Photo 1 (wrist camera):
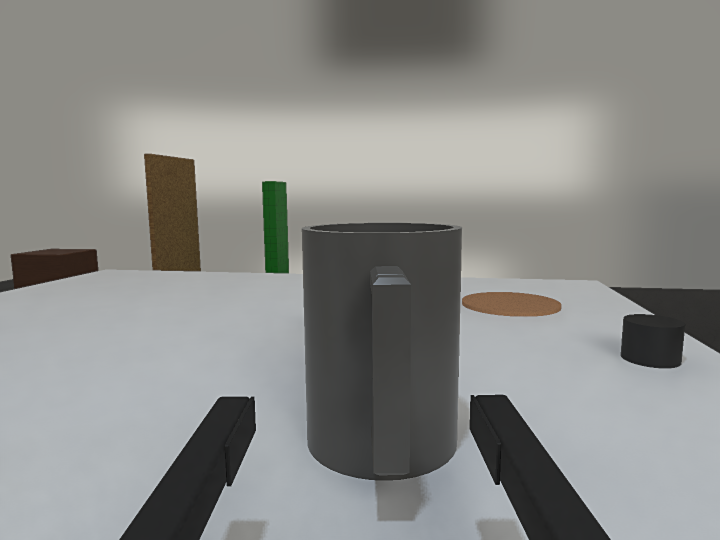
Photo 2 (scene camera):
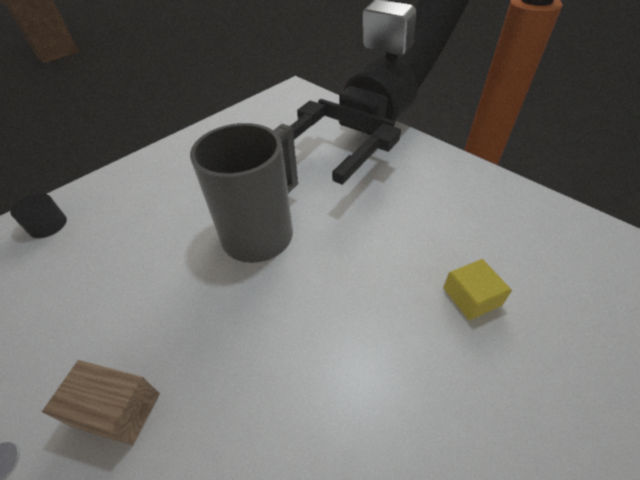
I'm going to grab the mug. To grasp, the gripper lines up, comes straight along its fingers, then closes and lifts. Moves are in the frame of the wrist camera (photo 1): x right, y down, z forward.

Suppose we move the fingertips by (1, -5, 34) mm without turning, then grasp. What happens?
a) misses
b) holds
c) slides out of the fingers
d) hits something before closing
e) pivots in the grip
b

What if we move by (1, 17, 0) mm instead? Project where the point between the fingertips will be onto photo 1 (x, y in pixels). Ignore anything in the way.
(364, 466)

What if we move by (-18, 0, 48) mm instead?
(318, 379)
